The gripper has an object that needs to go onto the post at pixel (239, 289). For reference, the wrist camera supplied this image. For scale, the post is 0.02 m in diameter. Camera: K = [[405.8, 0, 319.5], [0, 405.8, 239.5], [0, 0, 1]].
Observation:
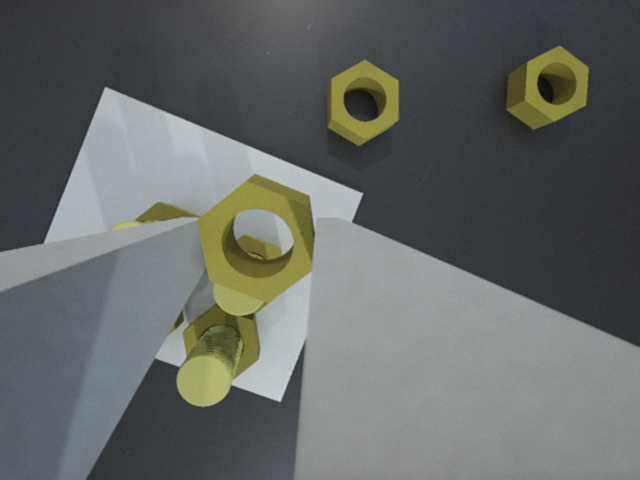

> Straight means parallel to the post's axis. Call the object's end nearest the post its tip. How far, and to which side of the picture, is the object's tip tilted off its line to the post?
5.1° to the right
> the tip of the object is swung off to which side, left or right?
right
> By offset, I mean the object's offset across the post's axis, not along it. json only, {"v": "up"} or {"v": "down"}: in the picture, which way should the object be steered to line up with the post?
{"v": "down"}
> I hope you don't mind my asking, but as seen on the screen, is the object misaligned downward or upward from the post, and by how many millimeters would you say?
Upward, 22 mm
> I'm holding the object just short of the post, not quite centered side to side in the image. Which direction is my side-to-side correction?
Leftward.
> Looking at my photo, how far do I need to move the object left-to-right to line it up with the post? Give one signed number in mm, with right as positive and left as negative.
-10 mm
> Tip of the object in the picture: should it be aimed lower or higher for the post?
lower
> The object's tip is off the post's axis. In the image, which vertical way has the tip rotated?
Up
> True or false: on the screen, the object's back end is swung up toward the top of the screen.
False
